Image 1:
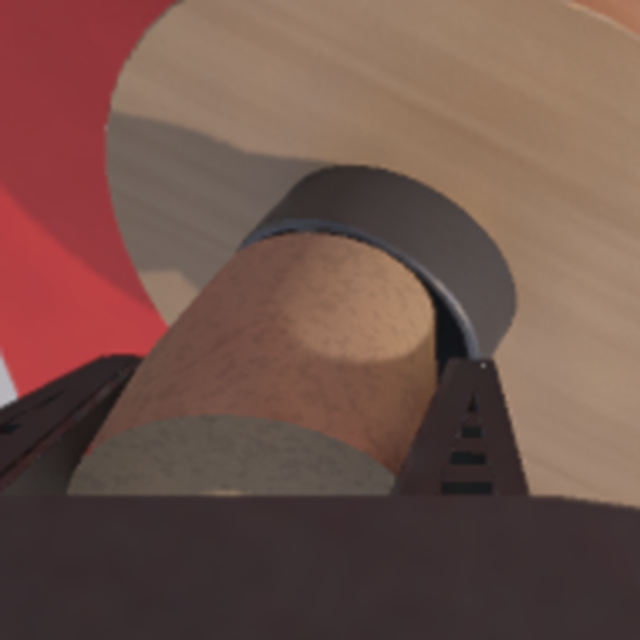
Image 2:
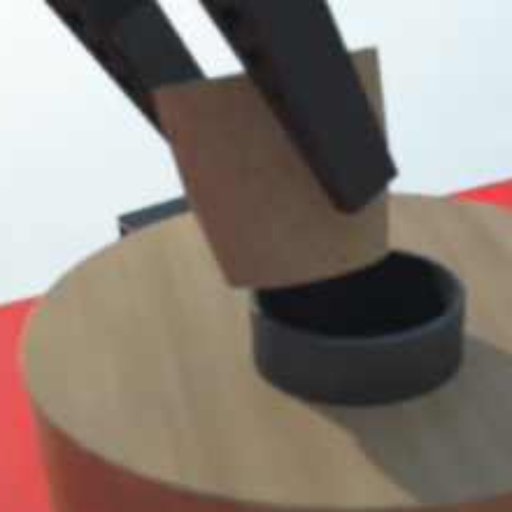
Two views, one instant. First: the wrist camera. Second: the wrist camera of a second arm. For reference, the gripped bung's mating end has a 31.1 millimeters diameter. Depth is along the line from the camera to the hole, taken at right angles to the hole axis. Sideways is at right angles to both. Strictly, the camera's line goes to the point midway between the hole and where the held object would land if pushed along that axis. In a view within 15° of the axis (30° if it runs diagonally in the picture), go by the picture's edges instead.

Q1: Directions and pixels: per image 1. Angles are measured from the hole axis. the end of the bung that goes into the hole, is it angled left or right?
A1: left
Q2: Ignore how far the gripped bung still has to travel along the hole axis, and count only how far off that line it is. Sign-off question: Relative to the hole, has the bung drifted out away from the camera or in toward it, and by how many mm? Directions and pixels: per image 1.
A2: In toward the camera, 7.7 mm
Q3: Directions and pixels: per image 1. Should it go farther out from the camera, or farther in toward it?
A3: Farther out from the camera, 7.7 mm.
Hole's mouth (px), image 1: (353, 325)
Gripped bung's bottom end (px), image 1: (324, 313)
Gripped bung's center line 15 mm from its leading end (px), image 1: (289, 413)
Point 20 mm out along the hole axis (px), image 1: (259, 450)
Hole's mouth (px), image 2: (357, 289)
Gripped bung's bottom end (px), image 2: (307, 265)
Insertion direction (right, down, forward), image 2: [-0.01, 0.80, 0.59]
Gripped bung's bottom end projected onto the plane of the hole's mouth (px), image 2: (308, 301)
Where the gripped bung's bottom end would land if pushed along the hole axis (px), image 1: (351, 279)
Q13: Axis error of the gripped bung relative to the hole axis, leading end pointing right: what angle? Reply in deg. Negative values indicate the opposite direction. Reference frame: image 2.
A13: 10
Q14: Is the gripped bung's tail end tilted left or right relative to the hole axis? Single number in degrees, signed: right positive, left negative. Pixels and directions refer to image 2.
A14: -10
